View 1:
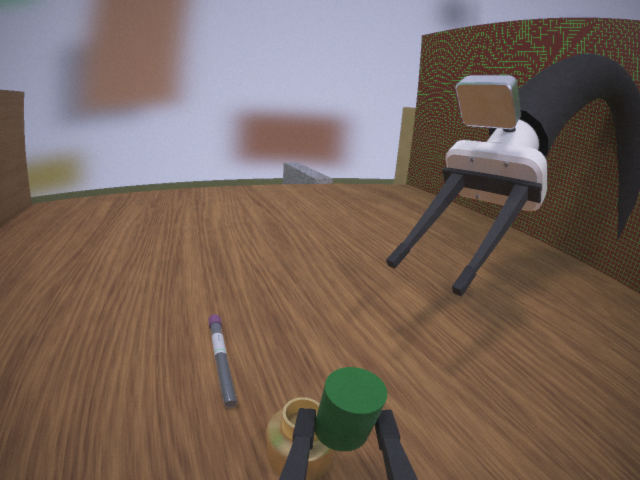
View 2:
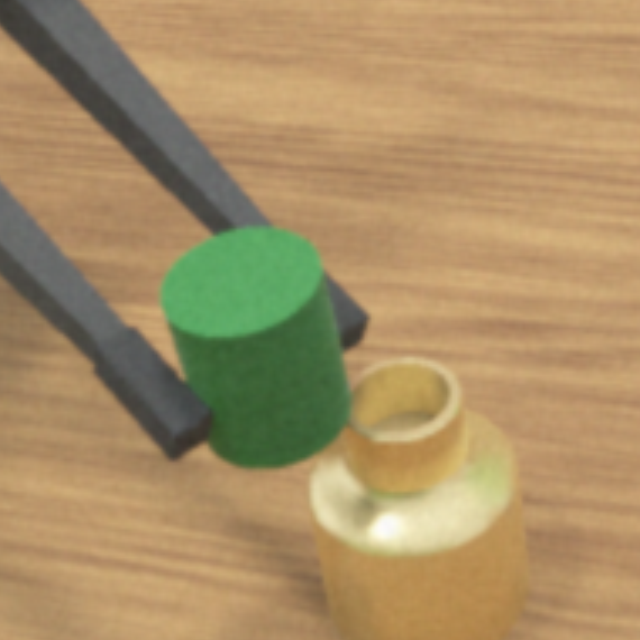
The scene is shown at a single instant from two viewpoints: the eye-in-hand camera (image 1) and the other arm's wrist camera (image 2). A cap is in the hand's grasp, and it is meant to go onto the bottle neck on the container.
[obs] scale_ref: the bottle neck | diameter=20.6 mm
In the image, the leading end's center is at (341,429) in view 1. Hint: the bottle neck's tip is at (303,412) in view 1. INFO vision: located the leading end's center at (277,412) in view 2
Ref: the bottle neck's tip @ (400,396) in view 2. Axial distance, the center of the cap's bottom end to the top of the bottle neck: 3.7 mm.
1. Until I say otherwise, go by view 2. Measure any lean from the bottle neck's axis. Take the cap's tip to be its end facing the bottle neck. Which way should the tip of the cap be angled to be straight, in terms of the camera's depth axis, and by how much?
Toward the camera, 3.9°
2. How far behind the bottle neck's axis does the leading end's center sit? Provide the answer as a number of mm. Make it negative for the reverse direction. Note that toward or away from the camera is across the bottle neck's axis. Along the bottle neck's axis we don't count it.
-2.4
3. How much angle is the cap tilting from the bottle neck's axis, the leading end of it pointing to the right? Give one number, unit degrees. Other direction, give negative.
2.5
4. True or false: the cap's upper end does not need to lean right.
false
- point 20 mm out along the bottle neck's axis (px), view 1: (305,387)
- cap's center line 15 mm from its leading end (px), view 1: (348,409)
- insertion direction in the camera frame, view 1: [-0.08, 0.92, 0.37]
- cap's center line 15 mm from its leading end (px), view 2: (259,345)
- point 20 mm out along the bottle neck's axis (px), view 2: (386,301)
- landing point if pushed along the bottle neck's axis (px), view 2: (281,429)
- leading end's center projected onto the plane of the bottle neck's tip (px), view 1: (340,433)
